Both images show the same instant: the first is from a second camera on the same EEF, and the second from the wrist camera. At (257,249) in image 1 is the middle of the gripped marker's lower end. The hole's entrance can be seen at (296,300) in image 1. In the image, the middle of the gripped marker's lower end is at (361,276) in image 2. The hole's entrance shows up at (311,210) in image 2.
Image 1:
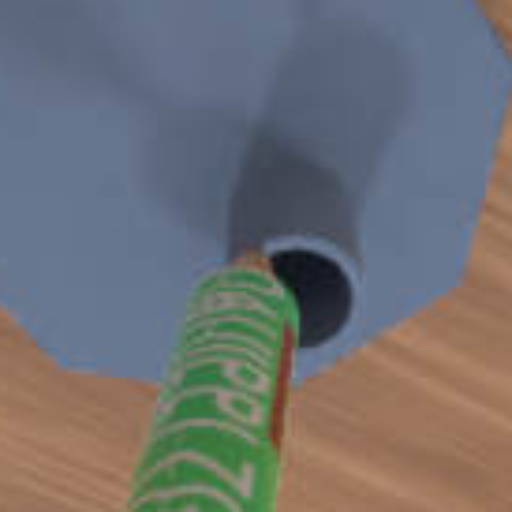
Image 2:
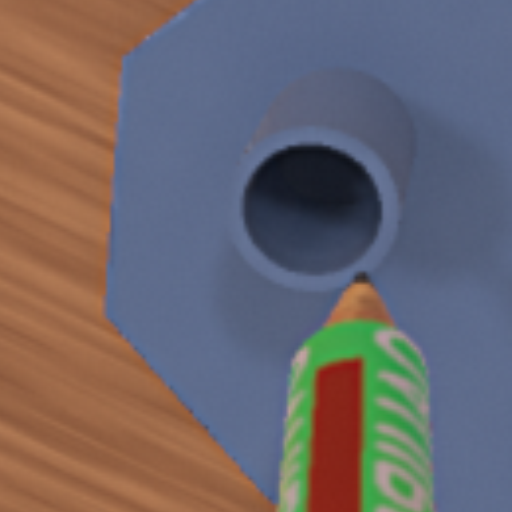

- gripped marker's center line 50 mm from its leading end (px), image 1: (216,436)
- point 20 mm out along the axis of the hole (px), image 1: (300,380)
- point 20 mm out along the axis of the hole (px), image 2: (284,280)
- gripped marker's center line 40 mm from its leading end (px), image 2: (356,484)
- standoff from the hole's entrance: 0.02 cm
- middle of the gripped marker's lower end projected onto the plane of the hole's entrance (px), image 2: (361,275)
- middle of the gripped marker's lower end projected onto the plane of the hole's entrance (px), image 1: (257,248)
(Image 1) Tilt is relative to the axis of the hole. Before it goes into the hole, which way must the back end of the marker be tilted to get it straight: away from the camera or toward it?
The back end must be tilted 5° away from the camera.
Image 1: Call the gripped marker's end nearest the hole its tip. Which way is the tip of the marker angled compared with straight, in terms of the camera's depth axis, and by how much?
Away from the camera, 5°
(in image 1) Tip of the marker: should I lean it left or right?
Left.
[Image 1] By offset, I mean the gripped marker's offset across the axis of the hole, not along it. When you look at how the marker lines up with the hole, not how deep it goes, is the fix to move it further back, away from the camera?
Yes
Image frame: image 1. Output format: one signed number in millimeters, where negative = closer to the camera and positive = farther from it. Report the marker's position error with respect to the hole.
-7.5
